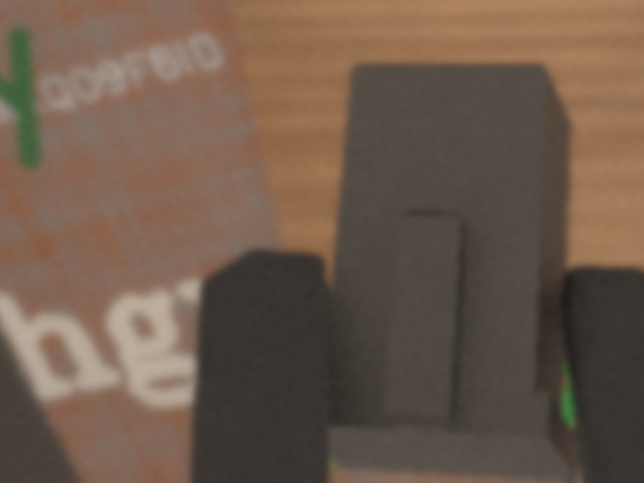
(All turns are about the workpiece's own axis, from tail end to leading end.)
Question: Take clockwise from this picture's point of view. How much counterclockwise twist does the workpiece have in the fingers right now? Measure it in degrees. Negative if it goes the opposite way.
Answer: +19
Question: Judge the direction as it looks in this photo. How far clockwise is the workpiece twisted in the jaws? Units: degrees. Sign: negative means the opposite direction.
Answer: -19
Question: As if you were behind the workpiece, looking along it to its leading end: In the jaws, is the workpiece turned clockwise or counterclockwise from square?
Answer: counterclockwise
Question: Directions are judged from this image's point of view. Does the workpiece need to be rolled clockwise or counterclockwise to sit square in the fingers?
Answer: clockwise
